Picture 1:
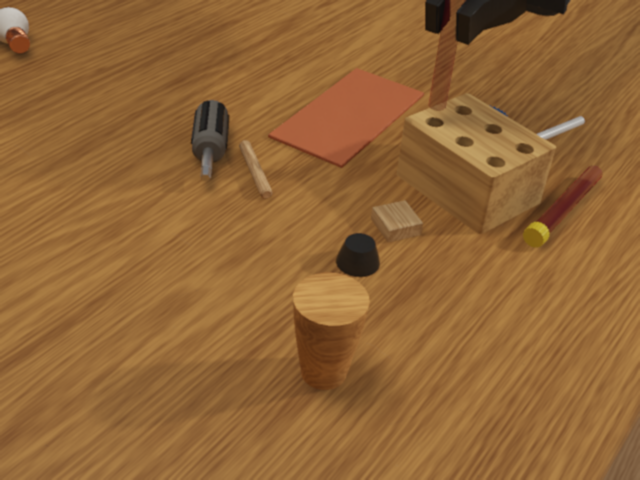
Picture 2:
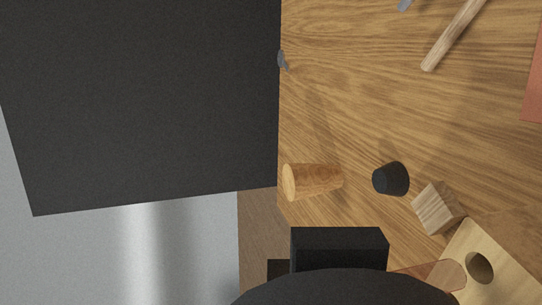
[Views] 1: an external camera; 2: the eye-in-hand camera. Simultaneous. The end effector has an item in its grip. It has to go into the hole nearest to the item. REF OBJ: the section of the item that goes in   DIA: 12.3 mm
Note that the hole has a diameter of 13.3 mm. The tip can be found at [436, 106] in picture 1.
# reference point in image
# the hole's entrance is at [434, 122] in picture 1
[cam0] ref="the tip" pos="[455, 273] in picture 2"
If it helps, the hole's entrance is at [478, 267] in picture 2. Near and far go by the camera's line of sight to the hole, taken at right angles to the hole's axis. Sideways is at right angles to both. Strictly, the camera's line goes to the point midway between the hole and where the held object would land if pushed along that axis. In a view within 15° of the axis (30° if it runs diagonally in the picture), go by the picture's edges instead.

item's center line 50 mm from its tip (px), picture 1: [448, 41]
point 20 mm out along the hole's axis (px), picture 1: [438, 97]
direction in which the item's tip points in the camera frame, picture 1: [-0.07, 0.77, 0.63]
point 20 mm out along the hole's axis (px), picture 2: [440, 277]
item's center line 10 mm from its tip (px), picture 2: [435, 278]
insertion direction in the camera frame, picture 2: [0.96, -0.09, 0.28]
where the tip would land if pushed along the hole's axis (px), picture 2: [478, 267]
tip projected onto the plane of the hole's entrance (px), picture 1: [434, 122]
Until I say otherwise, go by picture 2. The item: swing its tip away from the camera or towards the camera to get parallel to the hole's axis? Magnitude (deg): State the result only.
0 degrees
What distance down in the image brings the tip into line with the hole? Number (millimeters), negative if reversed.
0.1
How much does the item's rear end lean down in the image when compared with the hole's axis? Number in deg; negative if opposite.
0
